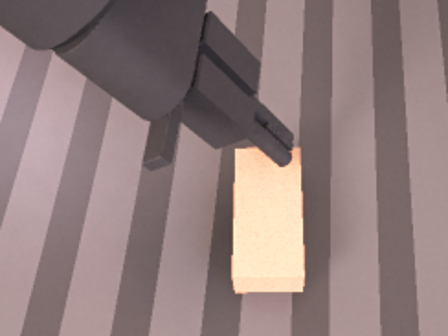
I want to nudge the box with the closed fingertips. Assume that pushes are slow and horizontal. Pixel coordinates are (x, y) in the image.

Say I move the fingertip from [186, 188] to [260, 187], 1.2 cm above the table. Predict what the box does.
It slides, and turns clockwise by about 20° (seen from above).

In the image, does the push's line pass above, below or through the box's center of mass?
Above it

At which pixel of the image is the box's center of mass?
[268, 218]

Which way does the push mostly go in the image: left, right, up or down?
right
